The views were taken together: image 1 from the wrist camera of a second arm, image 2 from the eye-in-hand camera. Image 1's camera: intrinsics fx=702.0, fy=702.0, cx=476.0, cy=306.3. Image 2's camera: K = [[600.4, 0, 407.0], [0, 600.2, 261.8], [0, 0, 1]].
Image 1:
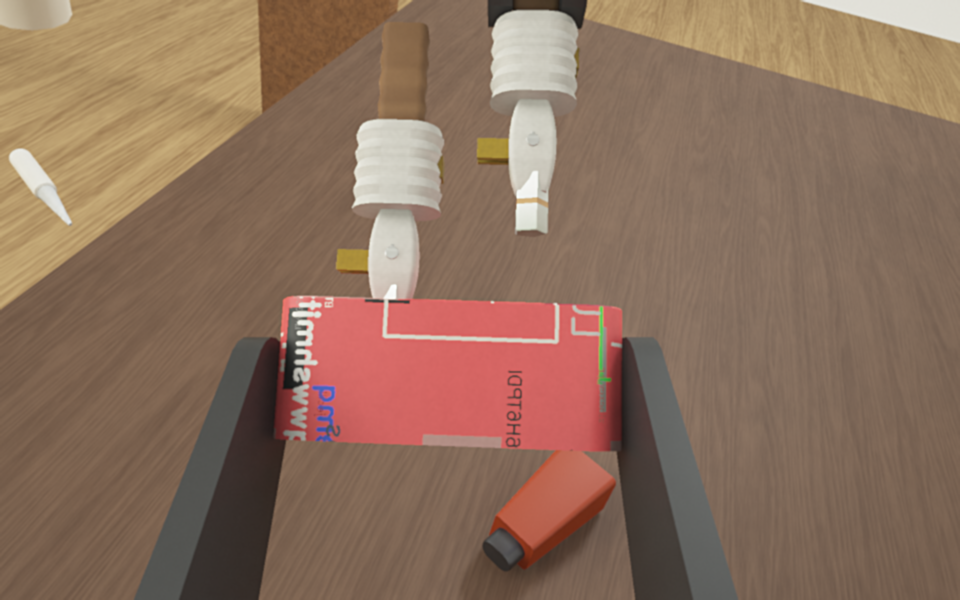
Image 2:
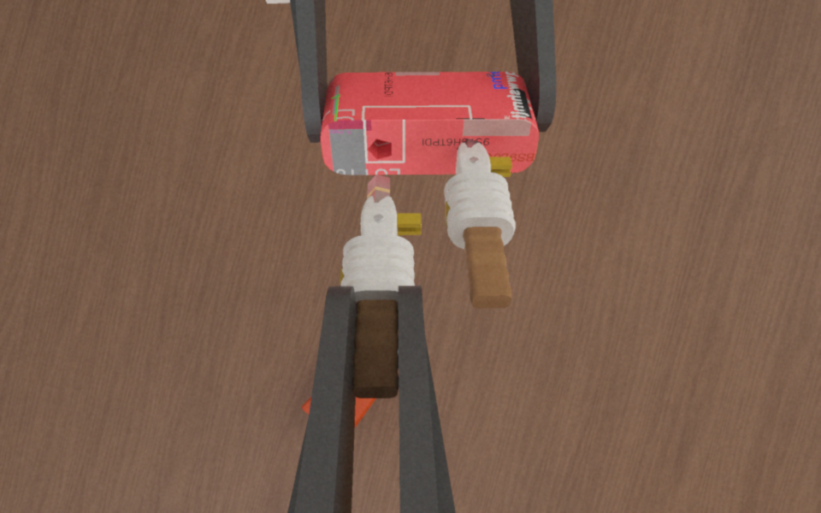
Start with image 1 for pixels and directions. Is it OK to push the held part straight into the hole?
Yes. It's lined up and straight, so guide it straight in.
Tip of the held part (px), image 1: (529, 233)
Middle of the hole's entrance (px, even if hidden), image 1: (527, 310)
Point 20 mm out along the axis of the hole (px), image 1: (530, 191)
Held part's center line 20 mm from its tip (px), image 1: (532, 118)
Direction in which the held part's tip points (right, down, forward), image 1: [-0.04, 0.99, -0.14]
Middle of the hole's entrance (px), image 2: (380, 149)
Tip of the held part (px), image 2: (380, 183)
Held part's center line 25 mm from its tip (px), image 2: (378, 261)
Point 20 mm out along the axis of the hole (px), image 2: (379, 203)
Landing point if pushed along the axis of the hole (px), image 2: (380, 149)
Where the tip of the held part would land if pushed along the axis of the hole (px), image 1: (527, 310)
